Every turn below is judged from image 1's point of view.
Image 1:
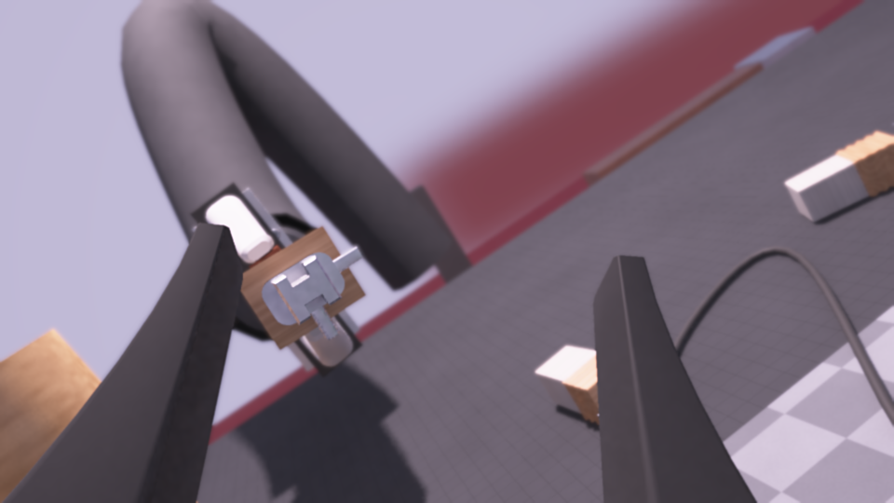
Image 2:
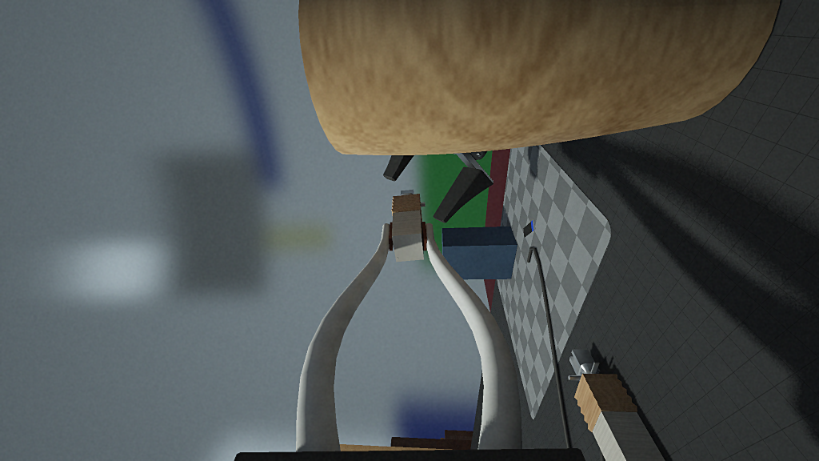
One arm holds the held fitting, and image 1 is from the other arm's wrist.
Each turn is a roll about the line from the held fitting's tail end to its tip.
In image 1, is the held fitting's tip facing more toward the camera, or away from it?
Toward
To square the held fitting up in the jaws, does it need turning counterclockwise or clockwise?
Counterclockwise
